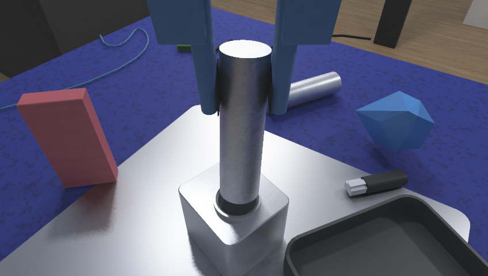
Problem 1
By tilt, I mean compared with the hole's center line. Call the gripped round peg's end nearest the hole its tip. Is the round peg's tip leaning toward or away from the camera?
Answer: It's leaning toward the camera.
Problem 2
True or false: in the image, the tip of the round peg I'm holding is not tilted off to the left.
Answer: False
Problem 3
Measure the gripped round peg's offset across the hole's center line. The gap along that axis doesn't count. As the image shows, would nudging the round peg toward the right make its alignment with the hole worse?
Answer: Yes
